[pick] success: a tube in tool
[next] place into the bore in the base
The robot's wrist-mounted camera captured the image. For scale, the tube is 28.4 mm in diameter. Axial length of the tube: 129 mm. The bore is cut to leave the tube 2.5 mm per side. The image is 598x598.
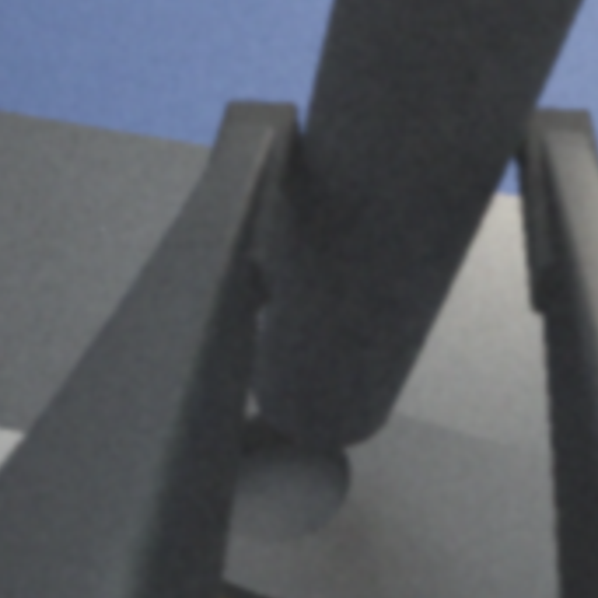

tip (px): (323, 384)
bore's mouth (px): (275, 474)
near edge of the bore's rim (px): (287, 539)
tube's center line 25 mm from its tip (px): (348, 310)
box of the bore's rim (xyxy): [203, 412, 348, 540]
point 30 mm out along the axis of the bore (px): (257, 408)
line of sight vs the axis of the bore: 27.0°
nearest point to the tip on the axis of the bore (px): (252, 389)
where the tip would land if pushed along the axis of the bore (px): (335, 469)

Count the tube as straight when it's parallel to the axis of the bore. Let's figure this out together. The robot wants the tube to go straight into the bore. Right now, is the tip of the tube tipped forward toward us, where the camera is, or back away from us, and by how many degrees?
Back away from us, 4.0 degrees.

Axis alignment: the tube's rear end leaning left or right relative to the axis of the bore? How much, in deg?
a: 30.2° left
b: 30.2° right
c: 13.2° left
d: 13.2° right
d

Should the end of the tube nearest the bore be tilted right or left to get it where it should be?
right

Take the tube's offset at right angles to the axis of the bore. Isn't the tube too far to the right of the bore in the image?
Yes
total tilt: 13.7°
